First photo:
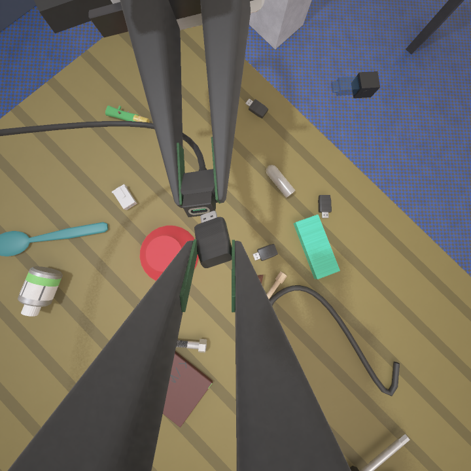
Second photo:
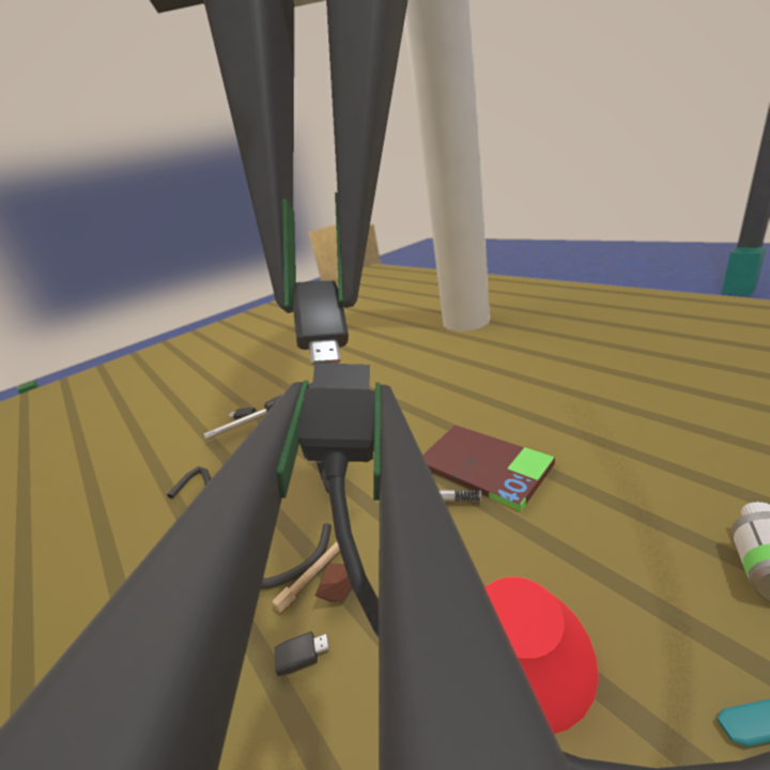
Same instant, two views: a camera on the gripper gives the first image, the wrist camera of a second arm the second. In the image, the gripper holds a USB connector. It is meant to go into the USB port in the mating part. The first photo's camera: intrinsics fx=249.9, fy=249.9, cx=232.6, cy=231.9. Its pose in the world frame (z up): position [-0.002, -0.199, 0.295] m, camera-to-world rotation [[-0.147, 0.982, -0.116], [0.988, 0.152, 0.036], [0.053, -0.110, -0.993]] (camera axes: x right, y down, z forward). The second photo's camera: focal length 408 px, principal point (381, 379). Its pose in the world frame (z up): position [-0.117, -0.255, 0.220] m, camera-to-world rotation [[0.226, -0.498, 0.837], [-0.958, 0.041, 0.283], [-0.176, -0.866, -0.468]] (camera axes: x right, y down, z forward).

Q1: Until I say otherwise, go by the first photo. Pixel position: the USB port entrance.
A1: (199, 210)
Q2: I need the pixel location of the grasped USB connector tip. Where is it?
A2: (208, 214)
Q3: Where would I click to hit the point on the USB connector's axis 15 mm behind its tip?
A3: (212, 237)
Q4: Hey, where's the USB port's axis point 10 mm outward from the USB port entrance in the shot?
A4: (197, 227)
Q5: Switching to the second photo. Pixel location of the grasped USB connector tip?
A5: (326, 362)
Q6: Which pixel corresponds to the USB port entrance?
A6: (343, 372)
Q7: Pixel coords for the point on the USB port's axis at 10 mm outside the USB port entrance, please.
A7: (345, 343)
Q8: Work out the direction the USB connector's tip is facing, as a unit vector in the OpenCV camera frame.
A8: [0.19, 0.85, -0.48]
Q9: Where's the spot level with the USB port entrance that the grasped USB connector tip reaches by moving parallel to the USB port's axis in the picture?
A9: (325, 371)
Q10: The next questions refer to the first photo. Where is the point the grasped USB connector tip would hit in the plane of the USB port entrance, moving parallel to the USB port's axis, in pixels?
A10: (208, 209)
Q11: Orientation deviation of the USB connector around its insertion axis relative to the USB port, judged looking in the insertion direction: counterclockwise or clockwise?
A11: counterclockwise
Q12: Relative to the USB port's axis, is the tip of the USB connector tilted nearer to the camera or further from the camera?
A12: further
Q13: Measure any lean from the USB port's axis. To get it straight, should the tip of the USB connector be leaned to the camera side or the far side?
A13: Lean it 7° to the camera side.
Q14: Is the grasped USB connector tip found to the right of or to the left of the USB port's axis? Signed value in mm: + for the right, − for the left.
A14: +4.6
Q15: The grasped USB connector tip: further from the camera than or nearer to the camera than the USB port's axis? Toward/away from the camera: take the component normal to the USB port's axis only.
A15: nearer
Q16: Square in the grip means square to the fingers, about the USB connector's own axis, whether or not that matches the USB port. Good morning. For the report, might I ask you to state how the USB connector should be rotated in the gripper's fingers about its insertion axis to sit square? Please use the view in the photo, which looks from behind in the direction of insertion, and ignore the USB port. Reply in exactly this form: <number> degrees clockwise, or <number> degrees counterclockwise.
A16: 17 degrees clockwise
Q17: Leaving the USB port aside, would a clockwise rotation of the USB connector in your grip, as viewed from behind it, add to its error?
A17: No
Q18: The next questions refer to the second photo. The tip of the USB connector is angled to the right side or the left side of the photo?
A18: It is angled to the right side.
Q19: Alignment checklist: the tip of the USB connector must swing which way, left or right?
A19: left
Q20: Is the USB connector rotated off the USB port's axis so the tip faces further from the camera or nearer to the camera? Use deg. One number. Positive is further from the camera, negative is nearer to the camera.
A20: +2
